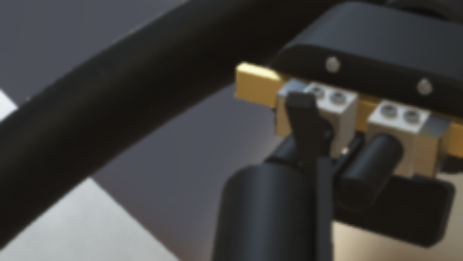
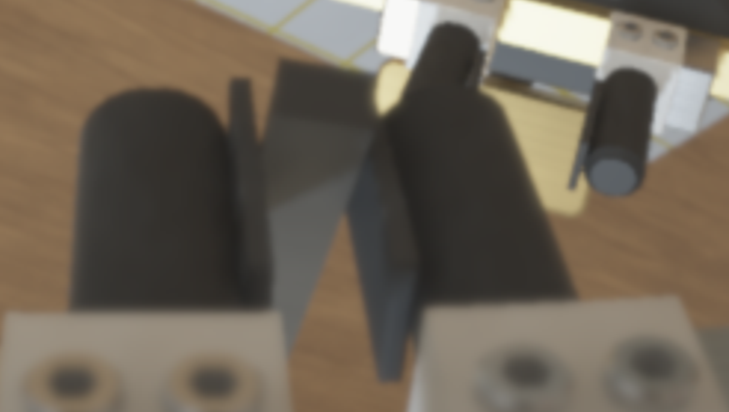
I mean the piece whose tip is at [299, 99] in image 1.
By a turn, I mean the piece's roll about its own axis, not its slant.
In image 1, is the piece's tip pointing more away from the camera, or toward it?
toward
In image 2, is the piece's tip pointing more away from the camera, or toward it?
away
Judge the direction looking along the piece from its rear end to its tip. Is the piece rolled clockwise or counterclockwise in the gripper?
clockwise
